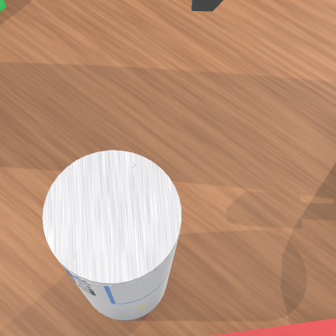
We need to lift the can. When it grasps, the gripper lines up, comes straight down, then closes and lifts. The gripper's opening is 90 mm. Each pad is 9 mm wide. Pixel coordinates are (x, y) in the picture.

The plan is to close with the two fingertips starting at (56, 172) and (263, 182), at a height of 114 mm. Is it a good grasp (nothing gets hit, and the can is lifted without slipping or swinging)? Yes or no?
No
